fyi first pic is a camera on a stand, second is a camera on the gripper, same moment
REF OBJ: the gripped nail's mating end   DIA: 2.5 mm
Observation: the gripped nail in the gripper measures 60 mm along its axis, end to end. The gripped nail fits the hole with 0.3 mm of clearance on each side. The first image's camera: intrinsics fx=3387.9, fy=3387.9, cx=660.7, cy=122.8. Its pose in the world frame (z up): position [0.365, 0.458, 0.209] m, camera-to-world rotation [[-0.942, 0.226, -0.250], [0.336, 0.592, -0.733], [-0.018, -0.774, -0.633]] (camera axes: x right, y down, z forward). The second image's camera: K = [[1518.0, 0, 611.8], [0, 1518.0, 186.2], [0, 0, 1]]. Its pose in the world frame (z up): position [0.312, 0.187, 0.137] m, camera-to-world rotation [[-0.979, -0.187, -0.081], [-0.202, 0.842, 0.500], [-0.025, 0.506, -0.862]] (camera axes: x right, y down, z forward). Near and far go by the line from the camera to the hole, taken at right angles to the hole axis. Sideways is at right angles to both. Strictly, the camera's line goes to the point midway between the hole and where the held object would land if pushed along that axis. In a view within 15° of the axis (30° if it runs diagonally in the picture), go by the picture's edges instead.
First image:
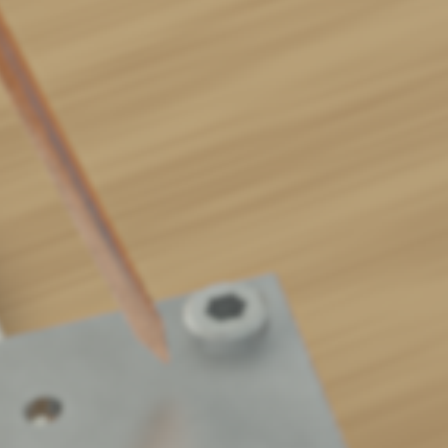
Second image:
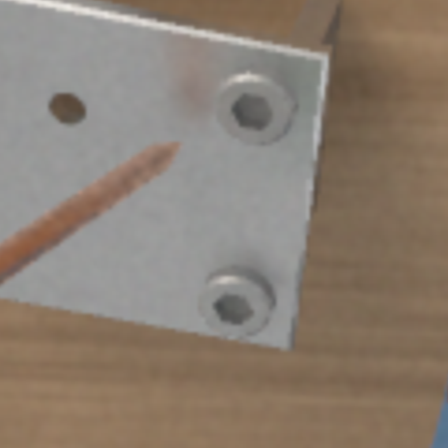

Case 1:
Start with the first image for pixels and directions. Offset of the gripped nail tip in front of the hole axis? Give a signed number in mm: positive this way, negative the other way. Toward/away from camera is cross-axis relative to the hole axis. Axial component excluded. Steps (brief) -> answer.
The first image: leading end at (167, 362), hole at (43, 410)
The second image: leading end at (180, 143), hole at (67, 108)
Let g be the gap along the axis, d the offset away from the first image's camera, and s the offset to the right in the first image
s ≈ 10.3 mm
In the first image it looks 1.9 mm out along the axis: 0.73 g + 0.68 d - 0.02 s = 1.9
In the second image it looks -2.8 mm out along the axis: 0.56 g - 0.77 d - 0.31 s = -2.8
Solving: g = 2.0 mm, d = 0.9 mm
Final answer: -0.9
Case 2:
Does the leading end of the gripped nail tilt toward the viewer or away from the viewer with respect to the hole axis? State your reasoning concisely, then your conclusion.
If it were straight, the gripped nail would be seen about 47° from end-on
It's seen about 52° from end-on
Its tail end leans 52 - 47 = 5° away from the viewer, so its leading end points toward the viewer
Final answer: toward
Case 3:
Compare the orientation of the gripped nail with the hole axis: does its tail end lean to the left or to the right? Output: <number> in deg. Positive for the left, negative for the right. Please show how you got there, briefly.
Leading end at (167, 362)
30 mm back along its center line: (18, 81)
If it were straight, that would be at (122, 69)
The difference has a component of 104.7 px to the left
At about 13.57 px/mm, that's 104.7 / 13.57 = 7.7 mm
Its tail end leans asin(7.7 / 30) = 15° that way, so its leading end points to the right
Final answer: 15
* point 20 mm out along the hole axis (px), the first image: (8, 220)
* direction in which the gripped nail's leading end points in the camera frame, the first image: [0.28, 0.74, 0.61]
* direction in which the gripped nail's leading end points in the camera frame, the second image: [0.25, -0.36, 0.90]
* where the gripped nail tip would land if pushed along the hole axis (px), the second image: (186, 132)
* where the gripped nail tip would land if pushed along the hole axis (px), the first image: (169, 379)
